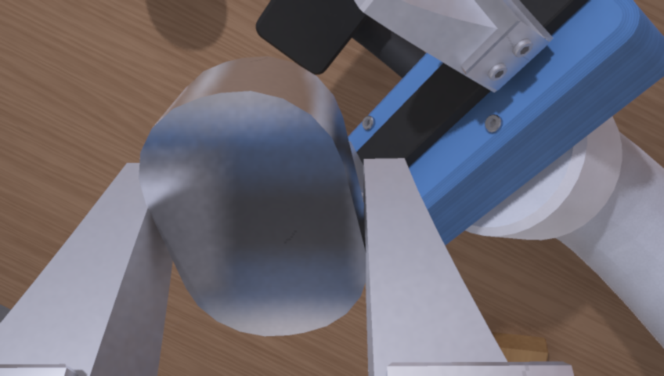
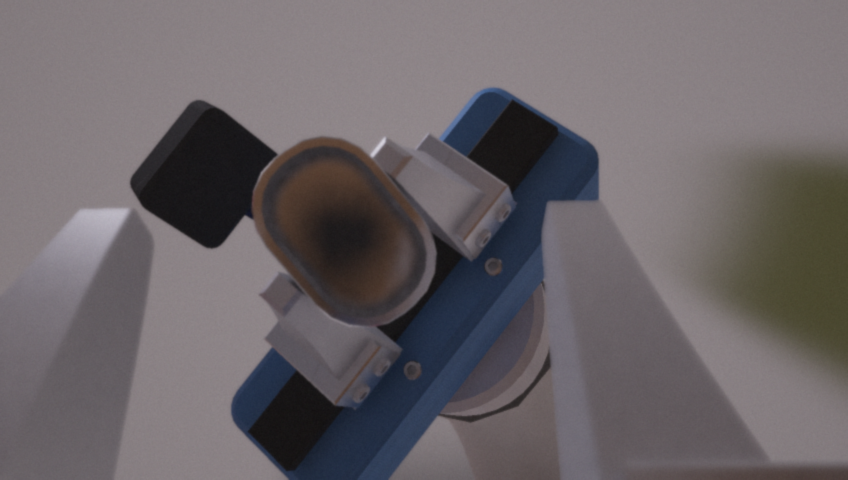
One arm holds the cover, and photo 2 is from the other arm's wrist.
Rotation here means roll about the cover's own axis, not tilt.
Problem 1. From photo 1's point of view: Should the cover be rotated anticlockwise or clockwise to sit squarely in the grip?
Clockwise
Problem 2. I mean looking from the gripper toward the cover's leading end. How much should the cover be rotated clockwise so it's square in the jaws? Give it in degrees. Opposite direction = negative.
+12
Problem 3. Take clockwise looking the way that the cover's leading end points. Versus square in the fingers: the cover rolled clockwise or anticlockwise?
Anticlockwise
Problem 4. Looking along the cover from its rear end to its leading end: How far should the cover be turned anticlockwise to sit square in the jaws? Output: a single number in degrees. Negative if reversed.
-12
